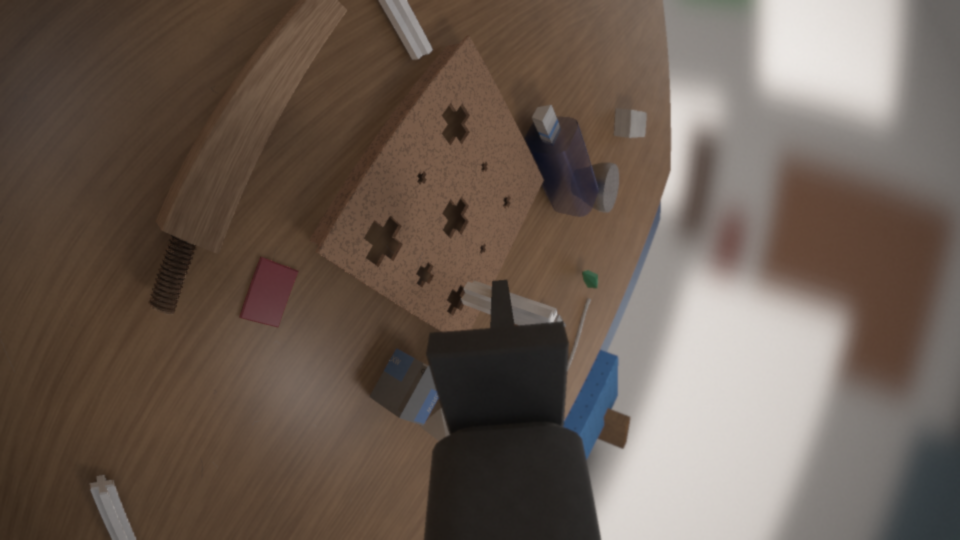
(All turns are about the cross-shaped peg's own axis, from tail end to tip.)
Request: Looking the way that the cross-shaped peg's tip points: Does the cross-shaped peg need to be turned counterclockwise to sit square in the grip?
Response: No
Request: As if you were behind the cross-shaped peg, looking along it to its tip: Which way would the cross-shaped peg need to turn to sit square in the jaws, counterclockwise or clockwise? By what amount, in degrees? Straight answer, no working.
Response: Clockwise, 20°
